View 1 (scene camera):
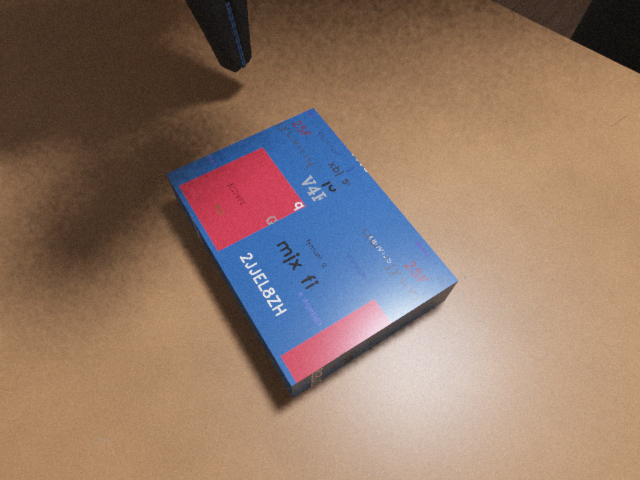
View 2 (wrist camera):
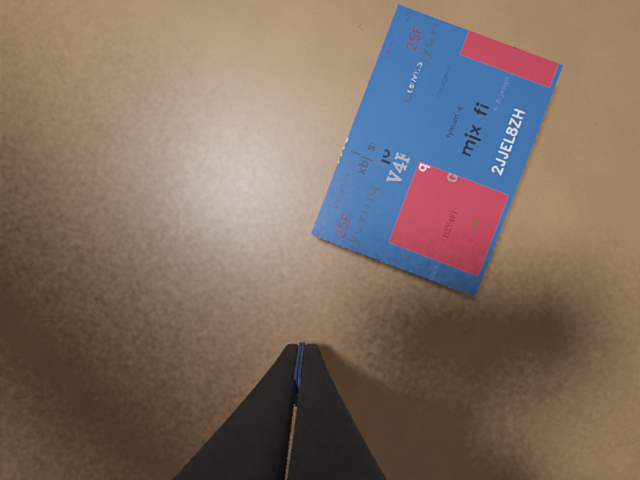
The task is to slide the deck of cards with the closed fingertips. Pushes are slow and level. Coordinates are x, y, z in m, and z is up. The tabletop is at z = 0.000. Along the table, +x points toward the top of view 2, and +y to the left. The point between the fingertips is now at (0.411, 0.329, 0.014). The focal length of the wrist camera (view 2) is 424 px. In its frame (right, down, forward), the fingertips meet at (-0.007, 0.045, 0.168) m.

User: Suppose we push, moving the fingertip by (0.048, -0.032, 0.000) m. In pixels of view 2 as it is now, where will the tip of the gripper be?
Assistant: (384, 232)

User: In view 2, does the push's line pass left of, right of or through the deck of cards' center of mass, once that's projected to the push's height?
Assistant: Through it

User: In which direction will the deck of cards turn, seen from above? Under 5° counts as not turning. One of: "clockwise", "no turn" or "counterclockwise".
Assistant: no turn
